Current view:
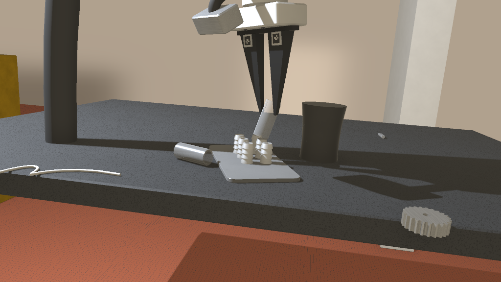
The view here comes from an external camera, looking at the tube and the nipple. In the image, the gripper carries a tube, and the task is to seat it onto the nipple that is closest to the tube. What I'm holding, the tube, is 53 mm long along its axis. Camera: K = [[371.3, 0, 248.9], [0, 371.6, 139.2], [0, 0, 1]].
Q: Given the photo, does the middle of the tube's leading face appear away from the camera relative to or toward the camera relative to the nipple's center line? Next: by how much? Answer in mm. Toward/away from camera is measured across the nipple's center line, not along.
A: Unclear from this view: somewhere between 7.0 mm toward and 22.0 mm away. A closer look or another angle would help.
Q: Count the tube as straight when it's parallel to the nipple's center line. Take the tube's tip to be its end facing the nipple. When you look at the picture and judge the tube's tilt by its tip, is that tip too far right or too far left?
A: The tip is too far left.
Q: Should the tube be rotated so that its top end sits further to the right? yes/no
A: no
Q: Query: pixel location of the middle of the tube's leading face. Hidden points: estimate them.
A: (260, 136)
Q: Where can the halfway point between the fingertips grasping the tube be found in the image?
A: (268, 114)
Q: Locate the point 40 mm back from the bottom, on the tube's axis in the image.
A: (270, 110)
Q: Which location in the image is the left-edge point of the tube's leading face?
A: (253, 133)
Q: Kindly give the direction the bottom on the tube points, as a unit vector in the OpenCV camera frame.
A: [-0.35, 0.93, 0.13]
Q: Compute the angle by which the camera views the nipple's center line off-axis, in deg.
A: 78°
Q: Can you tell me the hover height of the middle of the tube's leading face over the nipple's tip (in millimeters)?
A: 3.4 mm
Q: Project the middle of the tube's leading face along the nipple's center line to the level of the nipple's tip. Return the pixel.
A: (260, 138)
